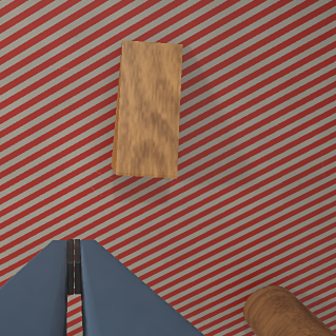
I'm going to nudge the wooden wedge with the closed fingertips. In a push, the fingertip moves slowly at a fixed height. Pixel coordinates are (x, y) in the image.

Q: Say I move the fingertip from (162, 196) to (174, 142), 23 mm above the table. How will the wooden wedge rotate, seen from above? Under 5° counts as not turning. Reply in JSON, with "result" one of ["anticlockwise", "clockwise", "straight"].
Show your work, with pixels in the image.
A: In the image, it goes mostly up.
The center of mass is at (145, 126). Projected to the push's height, it's at (149, 128).
The push's line passes right of the center of mass.
Pushing up, right of the center of mass, turns it counterclockwise.
Answer: {"result": "anticlockwise"}
